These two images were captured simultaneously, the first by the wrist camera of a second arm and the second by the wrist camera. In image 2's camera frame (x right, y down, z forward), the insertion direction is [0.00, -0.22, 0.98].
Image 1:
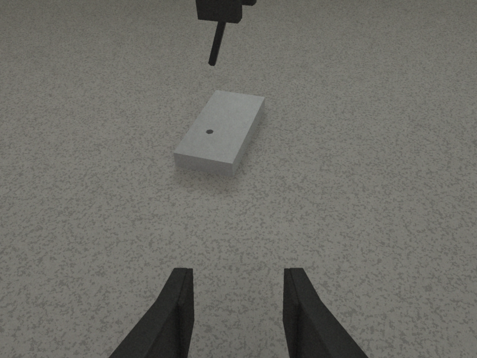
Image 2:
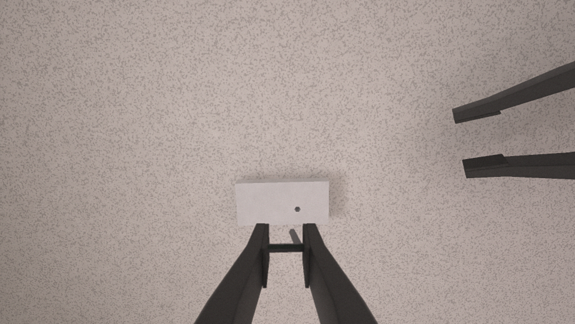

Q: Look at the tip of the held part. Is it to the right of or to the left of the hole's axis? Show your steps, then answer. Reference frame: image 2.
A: Tip at (292, 231), hole at (297, 209)
Gap along the axis ≈ 43.3 mm
Pushed straight in, it lands at (291, 206)
Its miss has a component of 6.2 px to the left
Scale that way ≈ 1.22 px/mm
Offset = 6.2 / 1.22 = 5.1 mm
Answer: left

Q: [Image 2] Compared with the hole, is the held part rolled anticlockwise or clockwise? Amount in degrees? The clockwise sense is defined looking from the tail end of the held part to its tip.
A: Can't tell exactly from this view: probably between 11° clockwise and 33° anticlockwise. A closer look or another angle would help.

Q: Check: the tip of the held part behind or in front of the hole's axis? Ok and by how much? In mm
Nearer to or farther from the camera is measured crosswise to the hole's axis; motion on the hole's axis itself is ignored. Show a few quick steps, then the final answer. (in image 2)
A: Image 2: tip at (292, 231), hole at (297, 209)
Image 1: tip at (211, 64), hole at (209, 131)
Let g be the gap along the axis, d the offset away from image 2's camera, and s the offset to the right in image 2
s ≈ -5.1 mm
In image 2 it looks 14.1 mm out along the axis: 0.39 g + 0.92 d + 0.03 s = 14.1
In image 1 it looks 37.4 mm out along the axis: 0.81 g + 0.2 d - 0.55 s = 37.4
Solving: g = 43.4 mm, d = -2.9 mm
Answer: in front, 2.9 mm

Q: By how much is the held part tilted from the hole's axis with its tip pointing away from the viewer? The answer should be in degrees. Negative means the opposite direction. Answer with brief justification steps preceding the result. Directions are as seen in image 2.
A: If it were straight, the held part would be seen about 28° from end-on
It's seen about 11° from end-on
Its tail end leans 28 - 11 = 17° toward the viewer, so its tip points away from the viewer
Answer: 17
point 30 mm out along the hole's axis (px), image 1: (206, 89)
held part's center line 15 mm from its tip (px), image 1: (217, 40)
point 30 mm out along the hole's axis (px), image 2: (299, 226)
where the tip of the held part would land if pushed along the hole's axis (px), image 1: (216, 127)

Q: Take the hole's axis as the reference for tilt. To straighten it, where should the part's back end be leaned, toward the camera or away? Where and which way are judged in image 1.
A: It should be leaned away from the camera.

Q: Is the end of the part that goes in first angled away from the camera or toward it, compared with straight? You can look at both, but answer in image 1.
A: away
